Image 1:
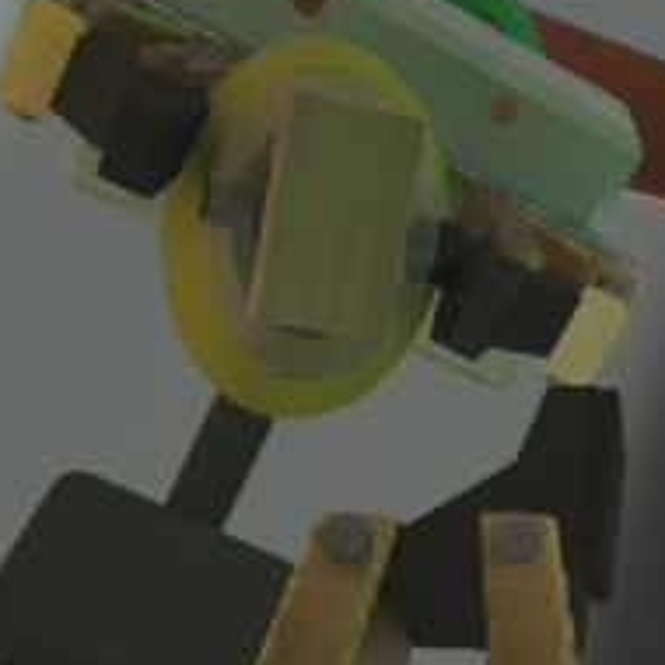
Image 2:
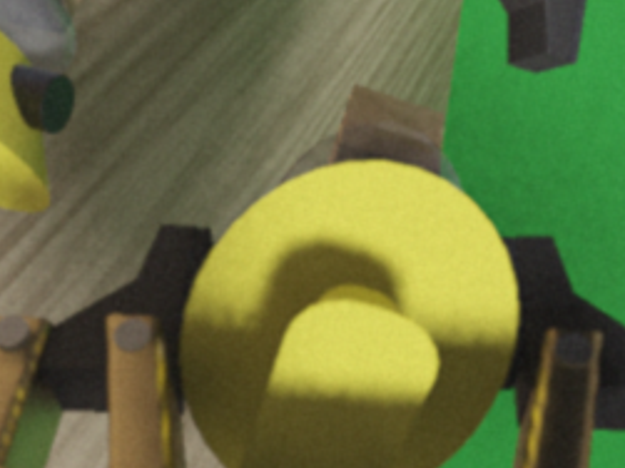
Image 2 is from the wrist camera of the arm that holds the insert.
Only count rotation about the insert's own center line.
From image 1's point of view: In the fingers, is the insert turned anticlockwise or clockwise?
anticlockwise
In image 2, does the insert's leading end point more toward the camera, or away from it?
away
